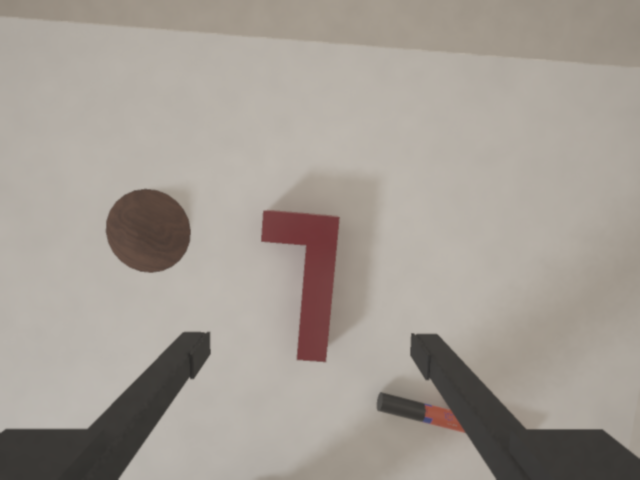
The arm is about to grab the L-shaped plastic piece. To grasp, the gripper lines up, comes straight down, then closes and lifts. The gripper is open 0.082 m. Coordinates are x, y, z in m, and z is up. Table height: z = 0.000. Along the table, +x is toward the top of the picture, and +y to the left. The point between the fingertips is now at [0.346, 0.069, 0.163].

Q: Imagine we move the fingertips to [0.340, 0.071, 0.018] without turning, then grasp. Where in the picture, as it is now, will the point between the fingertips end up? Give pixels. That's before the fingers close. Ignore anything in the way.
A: [309, 278]

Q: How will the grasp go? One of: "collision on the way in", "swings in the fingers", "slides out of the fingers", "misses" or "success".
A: success

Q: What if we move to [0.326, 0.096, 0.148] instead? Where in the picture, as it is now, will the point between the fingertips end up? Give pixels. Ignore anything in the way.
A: [253, 370]

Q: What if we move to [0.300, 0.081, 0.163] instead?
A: [282, 446]
